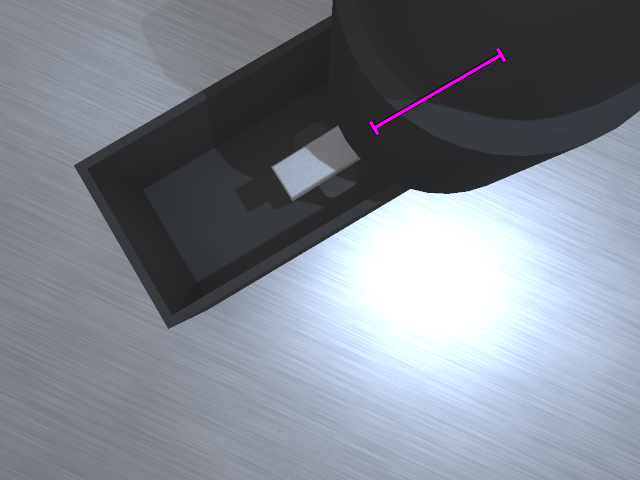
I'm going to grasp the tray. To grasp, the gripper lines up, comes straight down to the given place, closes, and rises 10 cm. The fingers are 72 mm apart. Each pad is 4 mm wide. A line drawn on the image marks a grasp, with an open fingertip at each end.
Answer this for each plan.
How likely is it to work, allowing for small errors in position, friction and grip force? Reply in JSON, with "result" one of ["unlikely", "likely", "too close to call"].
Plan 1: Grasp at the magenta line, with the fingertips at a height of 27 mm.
{"result": "likely"}
